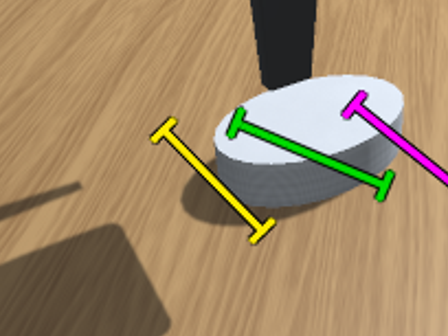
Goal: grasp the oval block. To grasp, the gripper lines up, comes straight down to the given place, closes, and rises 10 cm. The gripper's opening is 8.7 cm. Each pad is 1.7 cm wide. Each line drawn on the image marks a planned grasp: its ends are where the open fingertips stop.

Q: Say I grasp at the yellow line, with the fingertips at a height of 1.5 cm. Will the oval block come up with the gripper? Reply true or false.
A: false
